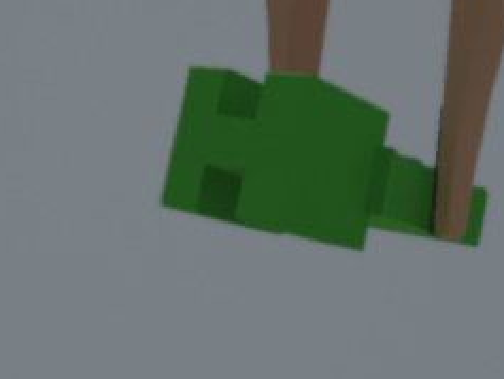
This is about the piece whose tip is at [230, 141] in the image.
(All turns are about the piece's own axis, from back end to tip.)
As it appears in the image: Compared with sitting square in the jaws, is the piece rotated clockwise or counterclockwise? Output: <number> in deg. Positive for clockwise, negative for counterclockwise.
+6

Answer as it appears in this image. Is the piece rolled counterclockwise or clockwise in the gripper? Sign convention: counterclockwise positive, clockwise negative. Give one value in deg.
-6

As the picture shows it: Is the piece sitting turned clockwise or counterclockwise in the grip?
clockwise

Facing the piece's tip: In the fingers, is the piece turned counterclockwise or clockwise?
clockwise
